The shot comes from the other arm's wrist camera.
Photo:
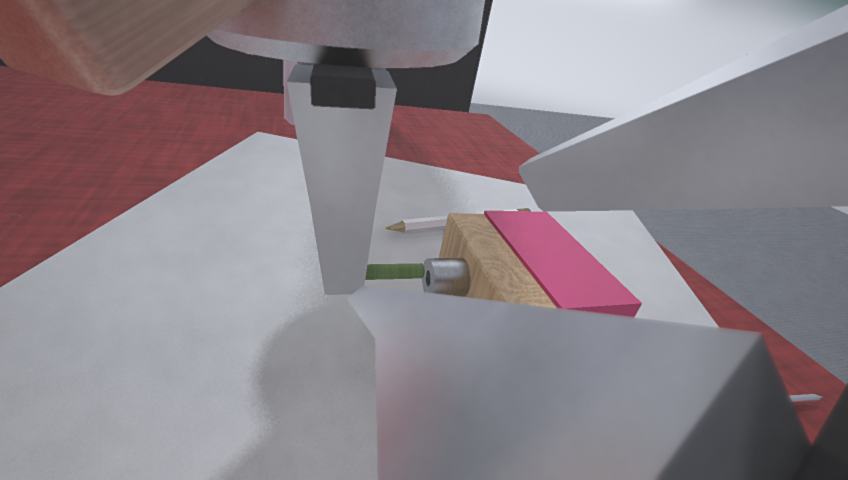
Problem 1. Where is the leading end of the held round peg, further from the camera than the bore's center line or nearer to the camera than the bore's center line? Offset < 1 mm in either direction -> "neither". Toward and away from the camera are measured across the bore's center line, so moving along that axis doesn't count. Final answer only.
nearer
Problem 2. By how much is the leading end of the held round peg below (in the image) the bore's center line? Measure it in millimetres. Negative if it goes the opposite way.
-3.1
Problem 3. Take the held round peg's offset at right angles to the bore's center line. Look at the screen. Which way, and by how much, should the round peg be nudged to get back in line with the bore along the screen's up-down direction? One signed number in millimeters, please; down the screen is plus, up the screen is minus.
+3.1 mm
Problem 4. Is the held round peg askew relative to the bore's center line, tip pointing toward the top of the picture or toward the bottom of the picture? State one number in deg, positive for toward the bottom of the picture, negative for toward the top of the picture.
0
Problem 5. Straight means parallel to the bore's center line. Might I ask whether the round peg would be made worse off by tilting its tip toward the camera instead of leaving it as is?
Yes
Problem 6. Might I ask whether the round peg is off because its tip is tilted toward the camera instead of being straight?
Yes
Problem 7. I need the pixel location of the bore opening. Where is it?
(427, 278)
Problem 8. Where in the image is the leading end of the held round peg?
(423, 270)
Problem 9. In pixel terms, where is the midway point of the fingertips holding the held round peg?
(343, 283)
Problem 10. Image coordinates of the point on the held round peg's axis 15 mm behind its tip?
(386, 271)
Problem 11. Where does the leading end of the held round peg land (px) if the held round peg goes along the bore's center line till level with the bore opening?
(431, 270)
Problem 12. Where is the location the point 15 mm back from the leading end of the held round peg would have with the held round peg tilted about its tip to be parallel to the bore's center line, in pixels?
(387, 271)
